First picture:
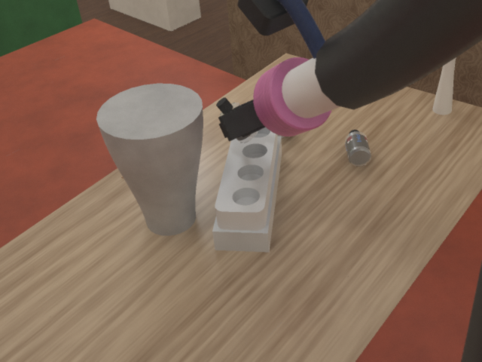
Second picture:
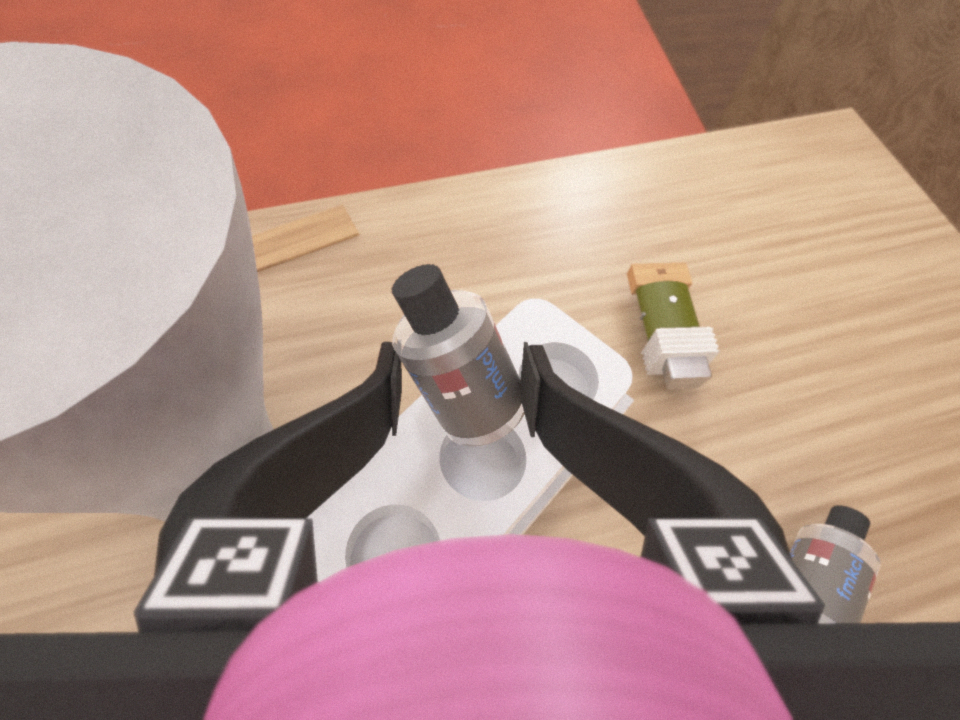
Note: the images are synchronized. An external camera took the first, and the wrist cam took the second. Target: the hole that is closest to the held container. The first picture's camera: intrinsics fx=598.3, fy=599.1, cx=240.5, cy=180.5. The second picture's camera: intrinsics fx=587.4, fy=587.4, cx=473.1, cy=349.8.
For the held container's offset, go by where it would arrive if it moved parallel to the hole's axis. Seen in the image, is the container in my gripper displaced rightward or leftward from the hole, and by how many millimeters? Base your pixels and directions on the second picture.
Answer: Leftward, 1.8 mm
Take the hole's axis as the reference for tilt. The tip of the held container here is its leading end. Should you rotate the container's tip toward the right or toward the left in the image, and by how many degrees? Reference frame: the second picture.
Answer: Toward the left, 29°
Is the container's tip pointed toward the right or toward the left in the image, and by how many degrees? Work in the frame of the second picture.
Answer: Toward the right, 29°
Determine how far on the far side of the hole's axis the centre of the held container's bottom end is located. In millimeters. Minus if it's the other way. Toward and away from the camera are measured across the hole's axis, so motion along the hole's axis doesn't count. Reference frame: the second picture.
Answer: 7.3
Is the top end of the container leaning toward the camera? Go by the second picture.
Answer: No
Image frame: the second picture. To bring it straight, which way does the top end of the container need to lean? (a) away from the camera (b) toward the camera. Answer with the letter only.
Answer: b
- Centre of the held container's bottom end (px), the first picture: x=249, y=135
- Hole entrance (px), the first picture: x=254, y=150
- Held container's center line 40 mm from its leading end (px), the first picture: x=226, y=108
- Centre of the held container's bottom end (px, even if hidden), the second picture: x=487, y=414
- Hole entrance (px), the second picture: x=483, y=457
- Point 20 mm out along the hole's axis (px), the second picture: x=488, y=434
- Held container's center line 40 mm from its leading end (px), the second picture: x=431, y=310
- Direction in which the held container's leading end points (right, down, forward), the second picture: [0.36, 0.71, 0.60]
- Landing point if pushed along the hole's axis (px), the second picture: x=482, y=434
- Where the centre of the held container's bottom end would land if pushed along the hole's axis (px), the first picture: x=250, y=147
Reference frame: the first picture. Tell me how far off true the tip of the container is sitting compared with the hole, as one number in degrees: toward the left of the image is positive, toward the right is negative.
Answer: -32°
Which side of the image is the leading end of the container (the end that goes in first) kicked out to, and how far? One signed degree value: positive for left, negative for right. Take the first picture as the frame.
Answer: -32°
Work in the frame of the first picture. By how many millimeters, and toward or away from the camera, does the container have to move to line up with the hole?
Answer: 6.3 mm toward the camera.
